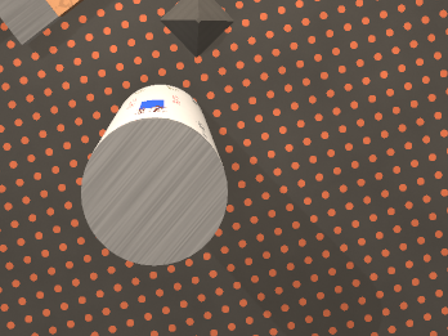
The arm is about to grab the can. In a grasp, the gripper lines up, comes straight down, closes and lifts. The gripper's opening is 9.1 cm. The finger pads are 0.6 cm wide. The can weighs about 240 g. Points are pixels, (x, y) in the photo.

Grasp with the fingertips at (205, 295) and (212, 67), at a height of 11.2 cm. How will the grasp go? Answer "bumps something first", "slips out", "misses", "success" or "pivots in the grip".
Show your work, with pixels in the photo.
Way in: clear.
The fingers overlap it by 2.2 cm from their tips.
They meet a corner or a slope.
That's too steep for friction to hold.
Answer: slips out
